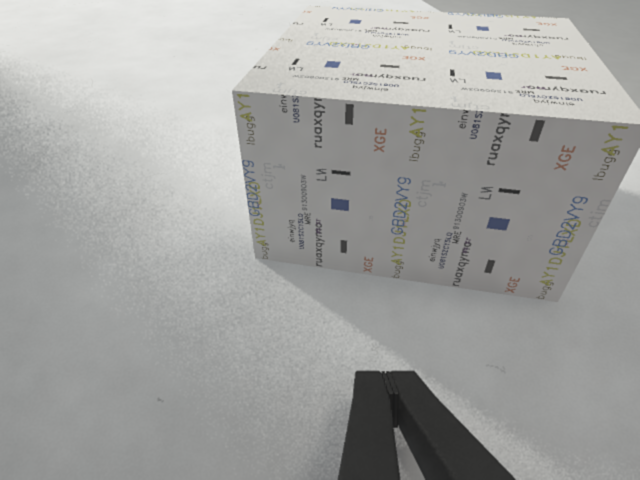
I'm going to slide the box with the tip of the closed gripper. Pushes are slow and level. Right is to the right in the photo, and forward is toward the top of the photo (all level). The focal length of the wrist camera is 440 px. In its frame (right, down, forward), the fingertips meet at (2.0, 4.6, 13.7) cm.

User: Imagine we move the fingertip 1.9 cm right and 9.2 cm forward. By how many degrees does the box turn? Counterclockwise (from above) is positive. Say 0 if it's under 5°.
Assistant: 0
